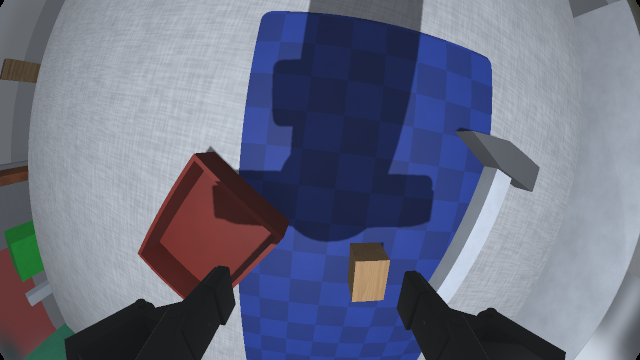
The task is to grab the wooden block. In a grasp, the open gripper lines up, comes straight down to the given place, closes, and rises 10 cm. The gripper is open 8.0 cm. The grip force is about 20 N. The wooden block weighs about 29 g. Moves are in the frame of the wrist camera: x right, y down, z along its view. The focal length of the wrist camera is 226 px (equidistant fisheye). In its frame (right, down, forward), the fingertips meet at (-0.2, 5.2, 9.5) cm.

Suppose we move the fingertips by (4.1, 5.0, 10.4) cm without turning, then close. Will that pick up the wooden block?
Yes.

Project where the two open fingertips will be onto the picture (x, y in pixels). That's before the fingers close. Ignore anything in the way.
(319, 286) and (400, 284)

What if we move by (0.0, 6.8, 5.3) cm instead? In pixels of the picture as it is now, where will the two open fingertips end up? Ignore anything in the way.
(267, 330) and (368, 333)

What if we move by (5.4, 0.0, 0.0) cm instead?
(347, 291) and (485, 275)

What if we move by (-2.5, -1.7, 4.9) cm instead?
(223, 229) and (341, 235)

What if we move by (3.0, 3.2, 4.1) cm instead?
(303, 304) and (416, 299)

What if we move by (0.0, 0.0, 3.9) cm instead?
(254, 260) and (380, 263)

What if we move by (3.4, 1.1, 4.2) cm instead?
(308, 277) and (424, 273)

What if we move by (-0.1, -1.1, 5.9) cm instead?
(259, 235) and (372, 238)
